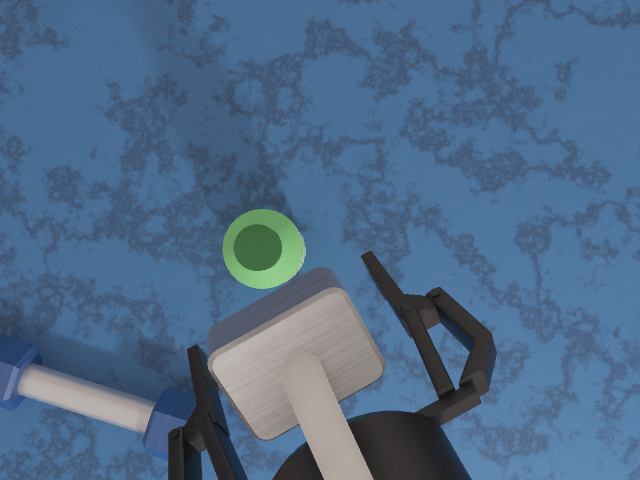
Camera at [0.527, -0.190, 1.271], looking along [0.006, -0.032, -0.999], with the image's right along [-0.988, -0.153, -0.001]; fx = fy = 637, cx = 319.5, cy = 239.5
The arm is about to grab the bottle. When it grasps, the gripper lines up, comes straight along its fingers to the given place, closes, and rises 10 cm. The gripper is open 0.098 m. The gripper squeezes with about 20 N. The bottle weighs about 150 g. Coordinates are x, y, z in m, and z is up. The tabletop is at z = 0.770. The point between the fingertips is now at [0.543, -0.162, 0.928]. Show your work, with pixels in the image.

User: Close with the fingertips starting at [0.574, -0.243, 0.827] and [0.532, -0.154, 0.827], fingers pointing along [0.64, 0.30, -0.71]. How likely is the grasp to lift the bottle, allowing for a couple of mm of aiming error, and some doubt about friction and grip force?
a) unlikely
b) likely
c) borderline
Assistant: Open fingertips: [265, 176] and [305, 311]
Their height above the table: 0.057 m
Way in: clear.
The fingers overlap it by 0.025 m from their tips.
Width at the pads: 0.048 m
Once gripped, the pads press on it about 20° from head-on.
Weight: about 150 g
Center of mass: [266, 249]
The pads can hold that.
Answer: b
